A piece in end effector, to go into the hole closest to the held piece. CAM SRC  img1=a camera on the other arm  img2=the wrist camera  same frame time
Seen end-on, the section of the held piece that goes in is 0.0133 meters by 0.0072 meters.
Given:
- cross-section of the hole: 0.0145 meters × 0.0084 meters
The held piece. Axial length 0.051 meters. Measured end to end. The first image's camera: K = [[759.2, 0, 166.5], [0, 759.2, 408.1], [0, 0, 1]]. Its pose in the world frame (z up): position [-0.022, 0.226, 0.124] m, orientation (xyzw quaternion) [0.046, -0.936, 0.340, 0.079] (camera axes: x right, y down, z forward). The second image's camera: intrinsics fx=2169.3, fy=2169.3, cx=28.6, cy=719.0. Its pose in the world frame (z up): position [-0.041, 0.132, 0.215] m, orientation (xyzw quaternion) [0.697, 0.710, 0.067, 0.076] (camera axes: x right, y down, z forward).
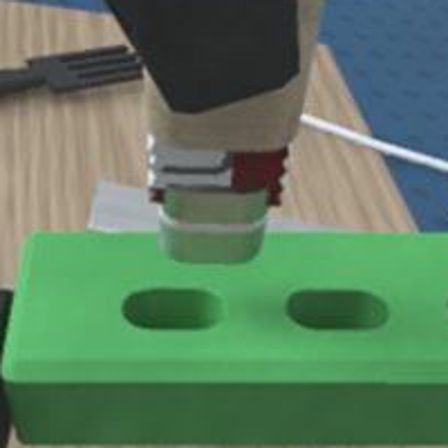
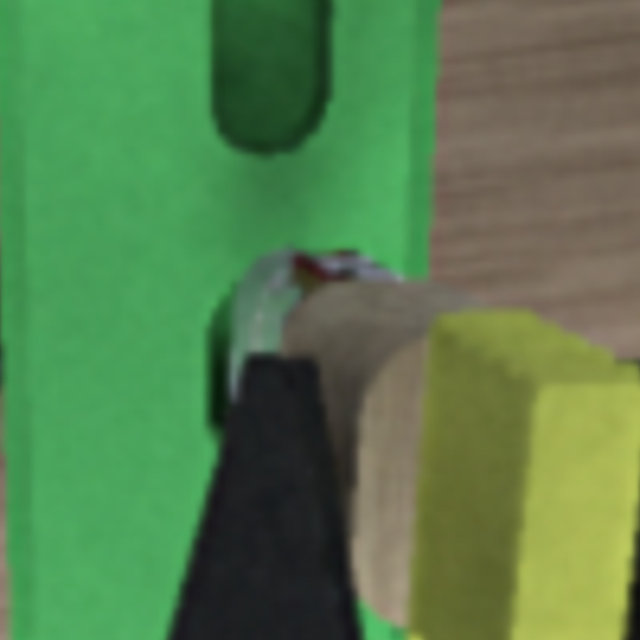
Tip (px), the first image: [210, 243]
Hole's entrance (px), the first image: [174, 308]
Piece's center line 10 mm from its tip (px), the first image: [215, 185]
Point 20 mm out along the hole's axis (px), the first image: [176, 183]
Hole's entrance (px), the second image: [265, 374]
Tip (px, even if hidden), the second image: [281, 344]
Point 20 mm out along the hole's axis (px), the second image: [290, 441]
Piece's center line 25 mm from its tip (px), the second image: [399, 431]
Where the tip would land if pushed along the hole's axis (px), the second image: [267, 312]
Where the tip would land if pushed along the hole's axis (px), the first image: [206, 308]
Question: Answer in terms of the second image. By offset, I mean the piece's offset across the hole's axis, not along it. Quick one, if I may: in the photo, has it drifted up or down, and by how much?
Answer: Up, 4.5 mm
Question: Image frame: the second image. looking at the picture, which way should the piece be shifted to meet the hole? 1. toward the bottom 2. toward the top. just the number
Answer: 1
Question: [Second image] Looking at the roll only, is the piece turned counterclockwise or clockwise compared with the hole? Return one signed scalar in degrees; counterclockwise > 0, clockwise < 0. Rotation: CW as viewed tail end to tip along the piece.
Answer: -2
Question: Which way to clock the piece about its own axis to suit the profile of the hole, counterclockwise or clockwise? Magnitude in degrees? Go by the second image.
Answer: 2° counterclockwise
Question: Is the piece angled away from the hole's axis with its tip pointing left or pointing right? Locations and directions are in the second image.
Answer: Left
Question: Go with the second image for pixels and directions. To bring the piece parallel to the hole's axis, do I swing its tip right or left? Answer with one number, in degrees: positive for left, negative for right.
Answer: -11
